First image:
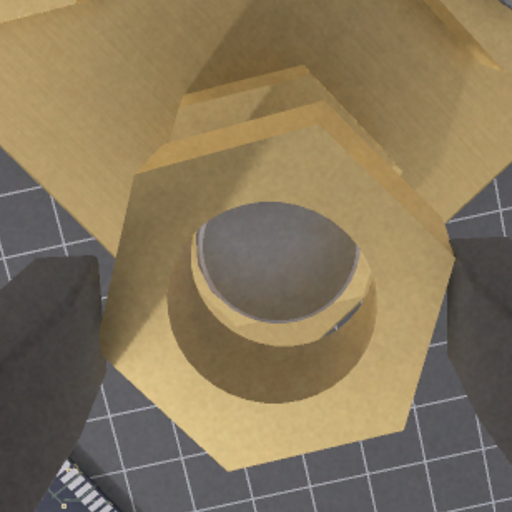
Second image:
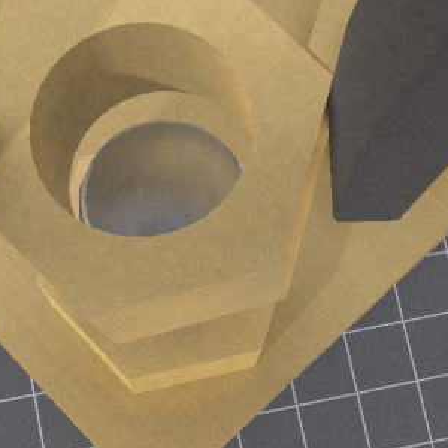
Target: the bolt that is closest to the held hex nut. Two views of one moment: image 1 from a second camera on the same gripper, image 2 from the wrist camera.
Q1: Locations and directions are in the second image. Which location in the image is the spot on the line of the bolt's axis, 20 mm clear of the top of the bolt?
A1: x=161, y=147
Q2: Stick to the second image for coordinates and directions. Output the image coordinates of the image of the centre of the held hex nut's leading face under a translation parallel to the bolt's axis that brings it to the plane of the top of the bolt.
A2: x=165, y=197
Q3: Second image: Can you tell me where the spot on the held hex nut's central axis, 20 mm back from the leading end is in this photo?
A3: x=141, y=129
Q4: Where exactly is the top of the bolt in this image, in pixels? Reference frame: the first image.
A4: x=279, y=246
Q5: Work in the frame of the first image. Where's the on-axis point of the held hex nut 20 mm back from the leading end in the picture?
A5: x=271, y=303
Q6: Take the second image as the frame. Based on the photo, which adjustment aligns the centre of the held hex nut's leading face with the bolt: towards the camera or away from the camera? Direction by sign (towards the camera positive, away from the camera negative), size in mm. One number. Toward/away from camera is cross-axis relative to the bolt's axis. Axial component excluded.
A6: 0.0
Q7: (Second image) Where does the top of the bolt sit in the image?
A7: x=165, y=197
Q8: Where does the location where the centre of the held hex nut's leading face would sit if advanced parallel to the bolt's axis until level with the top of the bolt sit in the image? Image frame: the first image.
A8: x=280, y=246
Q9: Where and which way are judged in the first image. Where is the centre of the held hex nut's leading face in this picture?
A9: x=282, y=258
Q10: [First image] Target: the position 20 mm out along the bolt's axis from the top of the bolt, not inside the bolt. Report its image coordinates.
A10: x=286, y=284
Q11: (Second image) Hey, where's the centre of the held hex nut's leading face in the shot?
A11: x=164, y=182
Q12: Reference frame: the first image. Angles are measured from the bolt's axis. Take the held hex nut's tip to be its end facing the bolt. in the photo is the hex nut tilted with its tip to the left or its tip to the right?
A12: right
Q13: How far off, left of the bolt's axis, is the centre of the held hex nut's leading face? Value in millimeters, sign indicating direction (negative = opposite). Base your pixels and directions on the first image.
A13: 0.0
